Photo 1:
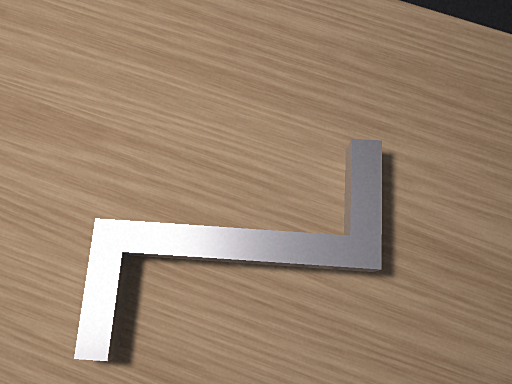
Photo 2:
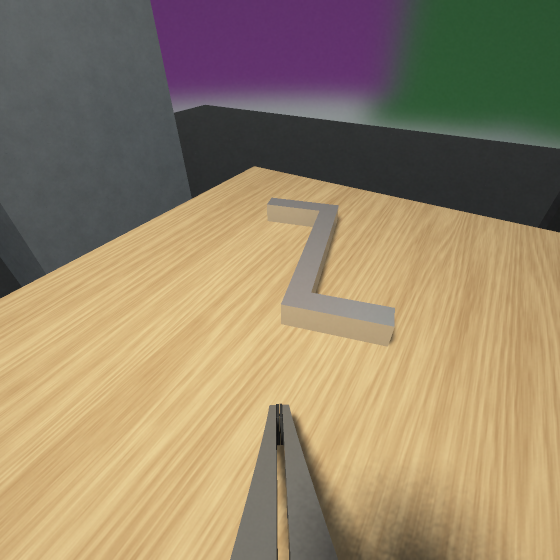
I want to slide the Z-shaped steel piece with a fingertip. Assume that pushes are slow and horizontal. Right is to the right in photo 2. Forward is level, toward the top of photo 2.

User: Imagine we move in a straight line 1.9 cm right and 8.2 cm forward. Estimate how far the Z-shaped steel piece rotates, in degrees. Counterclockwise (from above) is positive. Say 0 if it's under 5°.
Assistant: 0
